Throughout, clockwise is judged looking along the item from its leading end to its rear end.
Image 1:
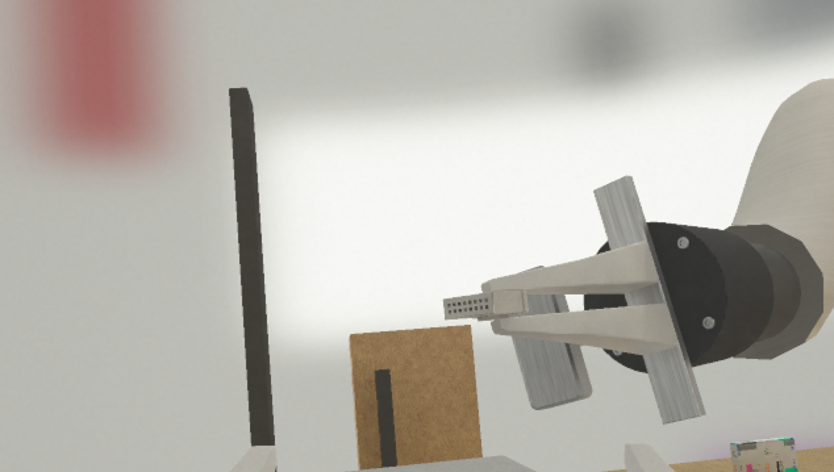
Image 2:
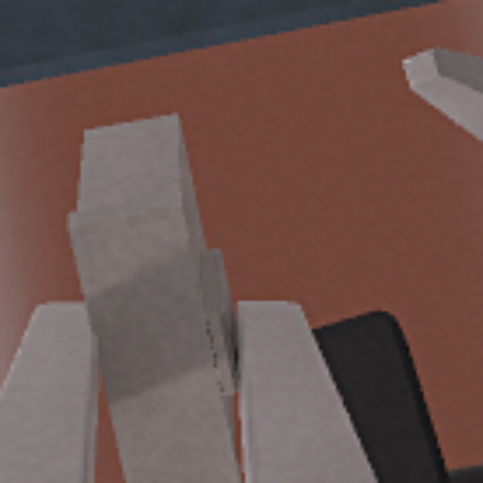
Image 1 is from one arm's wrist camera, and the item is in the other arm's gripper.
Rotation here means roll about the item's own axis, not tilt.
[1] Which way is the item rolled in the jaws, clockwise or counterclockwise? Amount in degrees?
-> clockwise, 11°
